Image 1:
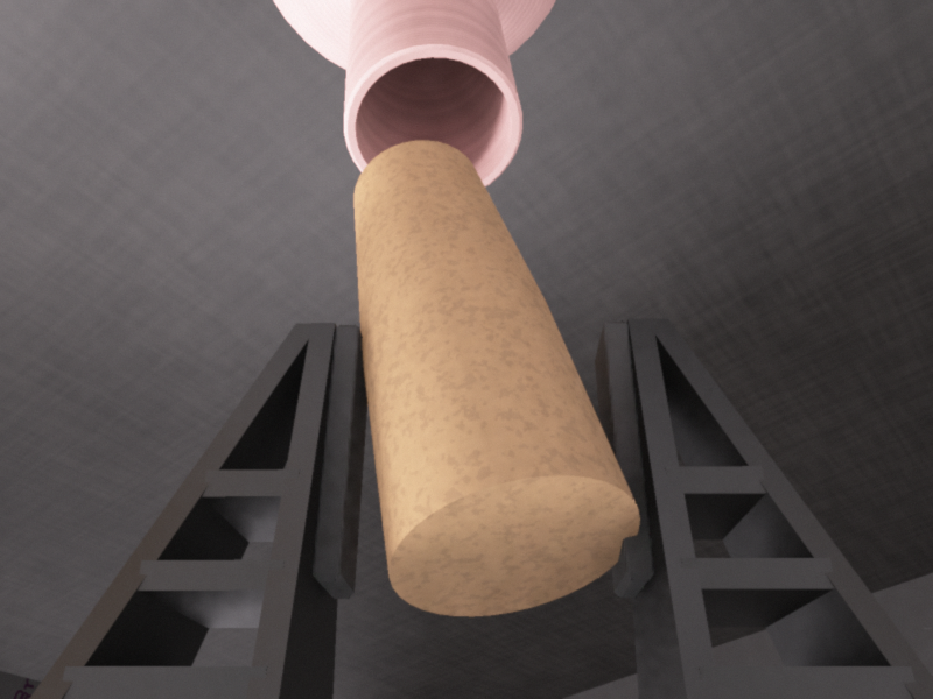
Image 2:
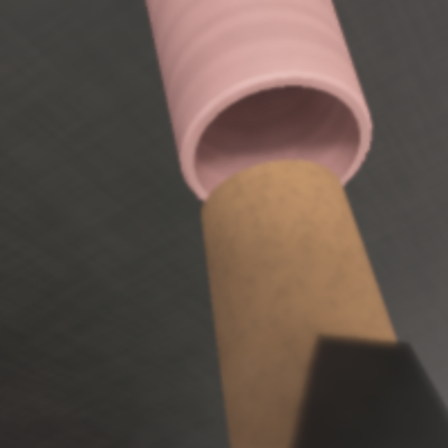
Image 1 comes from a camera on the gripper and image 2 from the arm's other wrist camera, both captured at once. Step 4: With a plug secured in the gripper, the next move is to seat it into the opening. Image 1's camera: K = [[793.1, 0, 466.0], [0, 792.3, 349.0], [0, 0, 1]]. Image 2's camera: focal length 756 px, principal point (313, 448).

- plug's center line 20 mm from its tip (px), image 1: (451, 317)
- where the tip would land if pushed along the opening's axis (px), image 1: (415, 153)
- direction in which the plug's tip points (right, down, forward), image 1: [-0.20, -0.70, 0.68]
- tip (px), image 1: (417, 197)
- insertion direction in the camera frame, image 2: [-0.23, -0.91, 0.35]
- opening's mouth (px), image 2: (278, 155)
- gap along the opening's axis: 8.6 mm
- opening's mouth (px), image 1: (434, 131)
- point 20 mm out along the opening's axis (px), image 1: (444, 240)
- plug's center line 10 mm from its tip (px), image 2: (293, 295)
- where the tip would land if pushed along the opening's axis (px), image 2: (255, 139)
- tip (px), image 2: (272, 205)
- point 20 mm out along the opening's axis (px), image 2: (320, 312)
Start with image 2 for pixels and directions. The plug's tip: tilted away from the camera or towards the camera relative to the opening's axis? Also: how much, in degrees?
7° towards
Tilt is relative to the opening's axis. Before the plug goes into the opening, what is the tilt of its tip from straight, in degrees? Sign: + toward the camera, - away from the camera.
+7°
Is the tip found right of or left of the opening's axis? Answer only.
left
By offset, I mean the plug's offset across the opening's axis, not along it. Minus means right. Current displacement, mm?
1.9 mm
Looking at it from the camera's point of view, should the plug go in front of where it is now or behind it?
behind
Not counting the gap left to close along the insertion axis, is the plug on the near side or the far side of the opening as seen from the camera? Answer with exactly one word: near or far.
near
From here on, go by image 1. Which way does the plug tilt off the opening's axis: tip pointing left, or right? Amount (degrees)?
7° left
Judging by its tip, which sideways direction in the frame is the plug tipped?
Left
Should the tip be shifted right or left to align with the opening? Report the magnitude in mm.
2.4 mm right
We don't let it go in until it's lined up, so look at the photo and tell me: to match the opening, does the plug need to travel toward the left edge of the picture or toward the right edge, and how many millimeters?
Toward the right edge, 2.4 mm
